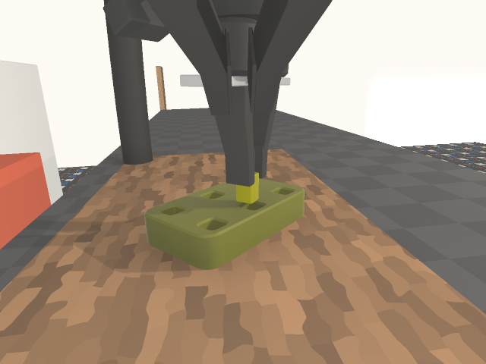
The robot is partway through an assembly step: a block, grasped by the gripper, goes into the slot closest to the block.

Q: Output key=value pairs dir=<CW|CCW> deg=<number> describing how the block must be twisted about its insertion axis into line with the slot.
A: dir=CW deg=14
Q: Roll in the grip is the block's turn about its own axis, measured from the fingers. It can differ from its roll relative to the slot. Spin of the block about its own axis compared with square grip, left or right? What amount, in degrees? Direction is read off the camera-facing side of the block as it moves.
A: 0°
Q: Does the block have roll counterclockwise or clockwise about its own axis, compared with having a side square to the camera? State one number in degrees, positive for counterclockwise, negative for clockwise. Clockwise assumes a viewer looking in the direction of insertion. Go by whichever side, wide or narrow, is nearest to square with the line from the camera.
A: -25
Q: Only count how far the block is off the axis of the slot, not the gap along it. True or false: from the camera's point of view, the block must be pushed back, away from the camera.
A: False
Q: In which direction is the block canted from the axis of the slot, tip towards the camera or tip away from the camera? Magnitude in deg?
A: 0°
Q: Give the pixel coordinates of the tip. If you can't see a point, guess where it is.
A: (247, 200)
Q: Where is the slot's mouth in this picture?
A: (252, 205)
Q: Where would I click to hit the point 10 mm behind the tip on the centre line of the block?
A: (247, 188)
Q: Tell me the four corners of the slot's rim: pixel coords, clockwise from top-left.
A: (238, 205), (250, 200), (266, 204), (254, 210)
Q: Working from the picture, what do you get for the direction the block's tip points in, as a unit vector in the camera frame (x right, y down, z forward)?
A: [-0.01, 0.96, 0.29]
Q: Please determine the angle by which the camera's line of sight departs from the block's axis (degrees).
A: 70
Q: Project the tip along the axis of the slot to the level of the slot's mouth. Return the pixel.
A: (247, 203)
